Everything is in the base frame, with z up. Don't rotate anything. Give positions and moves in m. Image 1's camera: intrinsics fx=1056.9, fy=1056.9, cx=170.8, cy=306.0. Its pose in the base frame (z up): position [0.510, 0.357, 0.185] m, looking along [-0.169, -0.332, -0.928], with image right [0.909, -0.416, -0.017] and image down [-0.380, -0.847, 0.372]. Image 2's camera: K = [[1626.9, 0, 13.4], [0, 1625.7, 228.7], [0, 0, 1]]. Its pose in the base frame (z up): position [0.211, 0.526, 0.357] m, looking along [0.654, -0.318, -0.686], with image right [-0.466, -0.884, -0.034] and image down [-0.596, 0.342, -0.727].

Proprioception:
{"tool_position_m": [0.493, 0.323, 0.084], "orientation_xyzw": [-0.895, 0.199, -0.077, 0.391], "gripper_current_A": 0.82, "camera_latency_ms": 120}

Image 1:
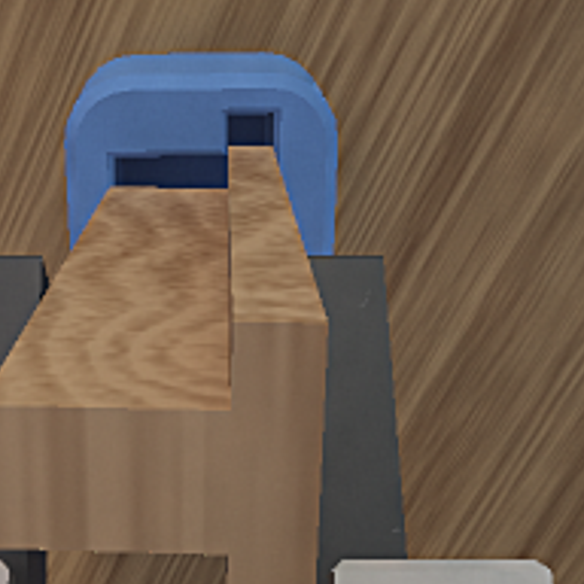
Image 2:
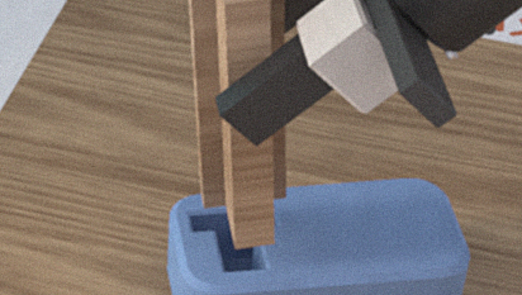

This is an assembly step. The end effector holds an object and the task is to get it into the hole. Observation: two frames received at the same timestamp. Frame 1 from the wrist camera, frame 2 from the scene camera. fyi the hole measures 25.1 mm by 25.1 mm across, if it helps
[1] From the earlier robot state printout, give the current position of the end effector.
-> [0.493, 0.323, 0.084]

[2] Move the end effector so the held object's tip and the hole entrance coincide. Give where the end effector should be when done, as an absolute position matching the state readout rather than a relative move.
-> [0.494, 0.325, 0.075]
